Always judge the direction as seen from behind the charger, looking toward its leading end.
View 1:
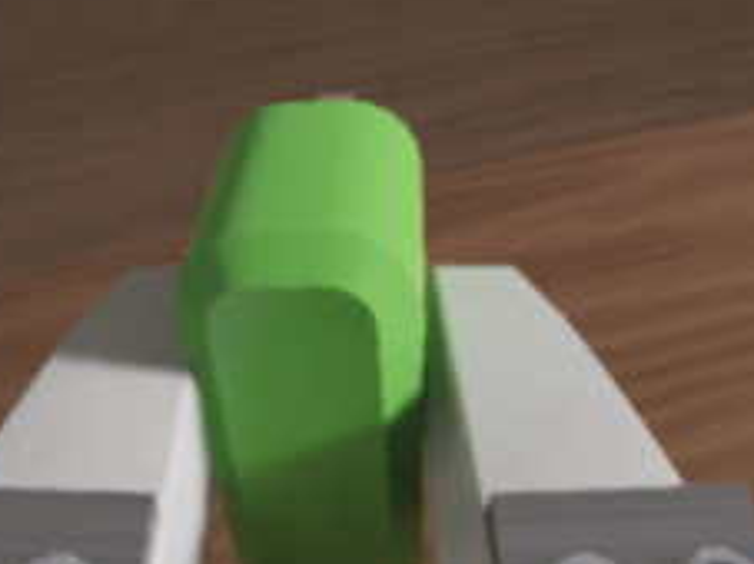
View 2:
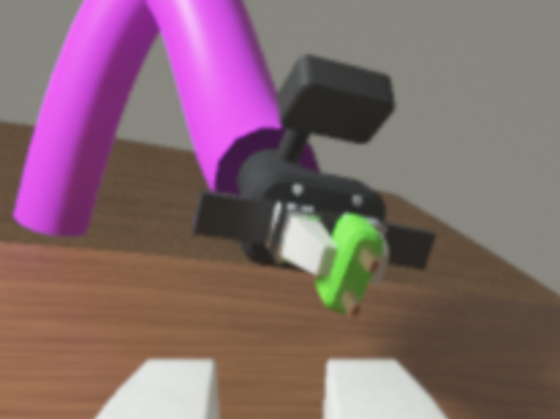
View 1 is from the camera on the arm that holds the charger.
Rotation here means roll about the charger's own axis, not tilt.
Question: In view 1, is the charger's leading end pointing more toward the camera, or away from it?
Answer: away
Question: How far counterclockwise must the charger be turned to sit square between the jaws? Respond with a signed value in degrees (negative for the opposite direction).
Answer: -5
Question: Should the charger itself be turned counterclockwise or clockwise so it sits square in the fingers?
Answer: clockwise
